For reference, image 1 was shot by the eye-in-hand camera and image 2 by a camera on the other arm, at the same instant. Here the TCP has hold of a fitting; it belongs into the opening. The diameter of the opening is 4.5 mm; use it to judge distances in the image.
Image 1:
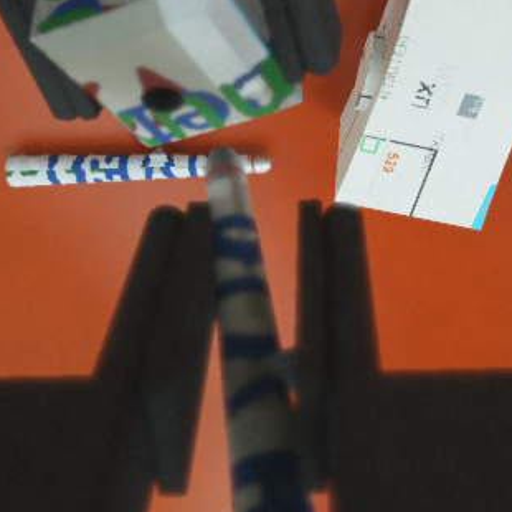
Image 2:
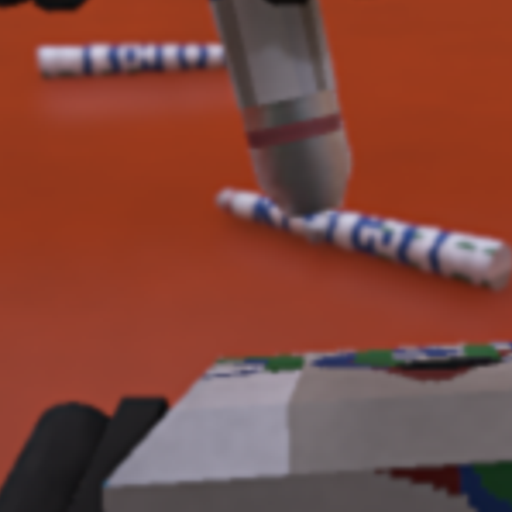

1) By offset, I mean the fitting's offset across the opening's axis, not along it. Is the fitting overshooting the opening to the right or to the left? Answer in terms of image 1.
right

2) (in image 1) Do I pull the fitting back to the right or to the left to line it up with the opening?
left
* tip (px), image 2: (313, 212)
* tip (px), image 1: (222, 154)

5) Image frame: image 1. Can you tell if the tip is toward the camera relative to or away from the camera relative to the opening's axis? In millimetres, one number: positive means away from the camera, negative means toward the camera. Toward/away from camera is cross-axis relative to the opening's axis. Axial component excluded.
0
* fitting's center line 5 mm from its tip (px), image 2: (287, 100)
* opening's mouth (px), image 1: (162, 100)
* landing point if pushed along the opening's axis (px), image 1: (222, 103)
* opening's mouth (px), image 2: (449, 363)
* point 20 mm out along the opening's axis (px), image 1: (153, 267)

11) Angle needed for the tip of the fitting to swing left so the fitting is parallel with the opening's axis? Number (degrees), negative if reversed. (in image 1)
-6

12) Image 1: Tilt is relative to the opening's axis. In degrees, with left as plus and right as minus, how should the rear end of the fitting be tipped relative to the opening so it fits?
+6°
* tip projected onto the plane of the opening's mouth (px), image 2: (322, 362)
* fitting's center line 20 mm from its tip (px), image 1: (245, 319)

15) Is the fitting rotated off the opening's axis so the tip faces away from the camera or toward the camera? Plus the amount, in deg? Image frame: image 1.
9 degrees away

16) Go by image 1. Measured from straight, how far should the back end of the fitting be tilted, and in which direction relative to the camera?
9°, away from the camera
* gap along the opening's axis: 7 mm

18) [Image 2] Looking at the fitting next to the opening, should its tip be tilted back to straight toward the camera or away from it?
Its tip should be tilted back toward the camera.
